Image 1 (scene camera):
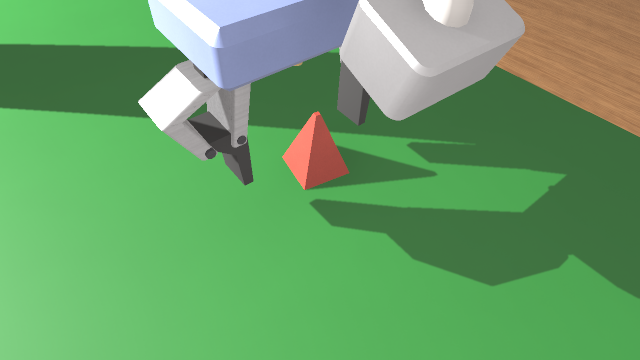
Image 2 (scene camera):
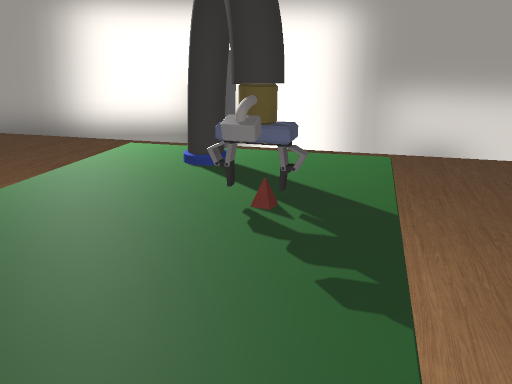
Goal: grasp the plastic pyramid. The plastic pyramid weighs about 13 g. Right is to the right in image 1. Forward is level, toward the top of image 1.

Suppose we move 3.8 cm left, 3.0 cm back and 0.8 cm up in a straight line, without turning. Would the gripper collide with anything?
Yes.
